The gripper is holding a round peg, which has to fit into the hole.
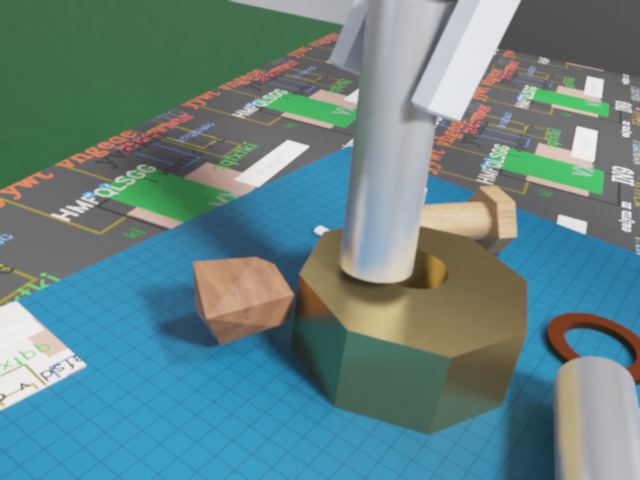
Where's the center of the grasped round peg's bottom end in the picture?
[375, 265]
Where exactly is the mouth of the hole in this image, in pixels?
[411, 267]
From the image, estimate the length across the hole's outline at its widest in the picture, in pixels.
75 px
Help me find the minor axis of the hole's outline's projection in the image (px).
39 px
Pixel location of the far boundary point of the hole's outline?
[414, 249]
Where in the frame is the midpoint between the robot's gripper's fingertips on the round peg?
[392, 92]
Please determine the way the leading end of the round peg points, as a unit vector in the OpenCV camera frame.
[-0.09, 0.92, 0.39]
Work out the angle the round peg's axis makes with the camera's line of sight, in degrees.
65.0°
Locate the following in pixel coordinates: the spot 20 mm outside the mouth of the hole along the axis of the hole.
[420, 226]
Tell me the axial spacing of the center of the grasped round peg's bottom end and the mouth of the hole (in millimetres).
3.8 mm
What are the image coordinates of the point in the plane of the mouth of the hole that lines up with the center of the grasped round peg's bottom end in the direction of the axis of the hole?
[374, 273]
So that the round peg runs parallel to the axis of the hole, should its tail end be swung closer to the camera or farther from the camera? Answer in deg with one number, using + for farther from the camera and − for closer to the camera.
-7.1
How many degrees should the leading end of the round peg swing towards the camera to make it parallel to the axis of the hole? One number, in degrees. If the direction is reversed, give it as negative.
-7.1
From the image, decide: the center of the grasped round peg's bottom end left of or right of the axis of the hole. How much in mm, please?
Left, 14.5 mm
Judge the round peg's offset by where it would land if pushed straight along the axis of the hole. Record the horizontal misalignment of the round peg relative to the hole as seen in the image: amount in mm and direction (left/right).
14.5 mm left
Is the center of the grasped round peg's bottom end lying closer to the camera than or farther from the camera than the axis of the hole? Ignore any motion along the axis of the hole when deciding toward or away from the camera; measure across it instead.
Closer
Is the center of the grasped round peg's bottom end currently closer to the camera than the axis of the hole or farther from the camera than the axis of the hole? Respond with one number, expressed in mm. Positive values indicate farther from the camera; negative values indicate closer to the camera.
-10.5
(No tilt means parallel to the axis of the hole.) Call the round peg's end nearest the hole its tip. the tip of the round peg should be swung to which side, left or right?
left
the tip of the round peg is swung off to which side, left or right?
right
